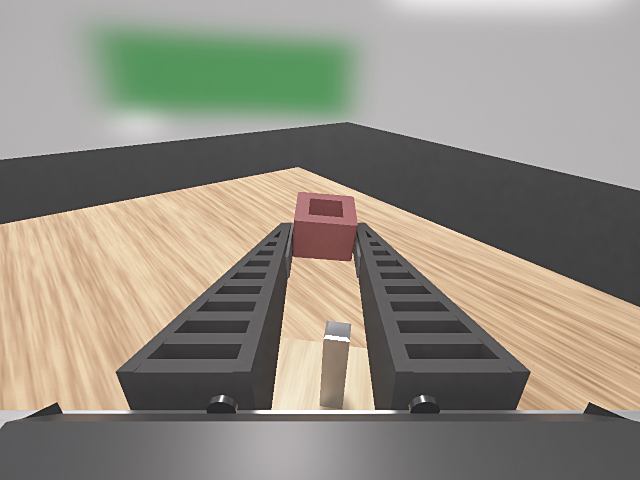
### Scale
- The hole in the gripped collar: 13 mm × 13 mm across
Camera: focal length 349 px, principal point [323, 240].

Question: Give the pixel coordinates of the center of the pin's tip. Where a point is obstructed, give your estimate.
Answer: [338, 329]

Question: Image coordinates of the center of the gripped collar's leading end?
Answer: [322, 242]

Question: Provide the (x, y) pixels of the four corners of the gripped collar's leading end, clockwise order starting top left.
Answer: [296, 225], [348, 230], [351, 262], [291, 257]

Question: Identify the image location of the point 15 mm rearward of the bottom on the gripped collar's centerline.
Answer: [325, 211]

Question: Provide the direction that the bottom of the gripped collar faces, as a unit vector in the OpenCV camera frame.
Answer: [-0.09, 0.82, 0.56]

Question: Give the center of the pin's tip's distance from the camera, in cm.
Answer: 15.7 cm

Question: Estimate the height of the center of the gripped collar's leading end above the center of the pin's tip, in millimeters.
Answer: 36.6 mm

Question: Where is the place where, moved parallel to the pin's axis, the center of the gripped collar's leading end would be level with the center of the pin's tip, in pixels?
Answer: [318, 312]

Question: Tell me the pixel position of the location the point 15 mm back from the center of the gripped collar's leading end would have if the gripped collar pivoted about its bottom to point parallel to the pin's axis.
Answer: [323, 209]

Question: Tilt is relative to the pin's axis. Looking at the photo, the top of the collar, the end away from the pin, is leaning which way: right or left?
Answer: right

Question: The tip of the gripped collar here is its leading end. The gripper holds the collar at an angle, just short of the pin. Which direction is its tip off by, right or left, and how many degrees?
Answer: Left, 3.1 degrees

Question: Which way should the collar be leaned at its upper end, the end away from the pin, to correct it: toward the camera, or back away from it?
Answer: Back away from it

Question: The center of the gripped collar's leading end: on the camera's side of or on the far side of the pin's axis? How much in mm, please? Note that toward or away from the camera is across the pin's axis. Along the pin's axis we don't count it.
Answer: far side, 10.4 mm

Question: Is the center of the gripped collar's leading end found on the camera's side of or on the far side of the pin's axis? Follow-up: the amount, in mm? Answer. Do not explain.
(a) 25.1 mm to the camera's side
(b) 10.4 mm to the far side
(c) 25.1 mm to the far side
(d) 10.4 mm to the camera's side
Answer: b

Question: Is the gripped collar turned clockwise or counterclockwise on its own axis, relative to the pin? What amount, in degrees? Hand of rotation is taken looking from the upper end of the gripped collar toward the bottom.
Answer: counterclockwise, 7.6°

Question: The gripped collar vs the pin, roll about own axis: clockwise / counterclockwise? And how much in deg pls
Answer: counterclockwise, 7.6°

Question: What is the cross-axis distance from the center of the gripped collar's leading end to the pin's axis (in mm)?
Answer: 13.9 mm
